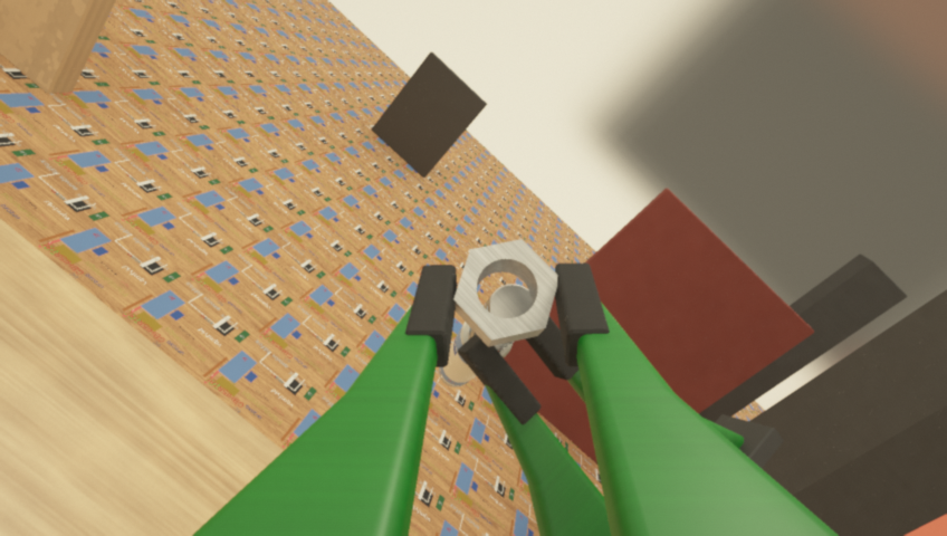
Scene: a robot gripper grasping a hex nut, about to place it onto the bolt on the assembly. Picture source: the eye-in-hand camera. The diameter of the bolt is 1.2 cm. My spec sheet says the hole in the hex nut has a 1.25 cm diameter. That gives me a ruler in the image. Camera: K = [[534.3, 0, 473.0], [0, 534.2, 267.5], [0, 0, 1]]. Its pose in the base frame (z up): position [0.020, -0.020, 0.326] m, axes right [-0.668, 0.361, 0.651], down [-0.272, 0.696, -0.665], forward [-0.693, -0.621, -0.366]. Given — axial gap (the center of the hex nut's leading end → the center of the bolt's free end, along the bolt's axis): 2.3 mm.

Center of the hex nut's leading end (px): [502, 299]
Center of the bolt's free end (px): [513, 308]
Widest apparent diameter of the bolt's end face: 51 px
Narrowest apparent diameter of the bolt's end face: 48 px
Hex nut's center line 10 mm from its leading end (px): [507, 288]
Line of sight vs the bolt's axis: 17°
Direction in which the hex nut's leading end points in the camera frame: [-0.04, 0.28, 0.96]
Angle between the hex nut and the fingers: 45°
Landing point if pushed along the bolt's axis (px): [500, 301]
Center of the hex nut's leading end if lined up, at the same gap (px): [515, 306]
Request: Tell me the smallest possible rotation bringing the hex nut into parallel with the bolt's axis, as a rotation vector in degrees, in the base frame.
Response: [1, -4, 3]
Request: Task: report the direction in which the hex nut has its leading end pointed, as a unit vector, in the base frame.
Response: [-0.72, -0.42, -0.56]
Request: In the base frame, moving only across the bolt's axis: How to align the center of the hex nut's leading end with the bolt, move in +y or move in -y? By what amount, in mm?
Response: +y, 2.2 mm
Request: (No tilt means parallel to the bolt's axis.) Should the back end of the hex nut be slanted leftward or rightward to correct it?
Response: It should be slanted rightward.
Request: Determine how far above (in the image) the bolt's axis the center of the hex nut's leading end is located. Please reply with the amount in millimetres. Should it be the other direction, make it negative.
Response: 1.5
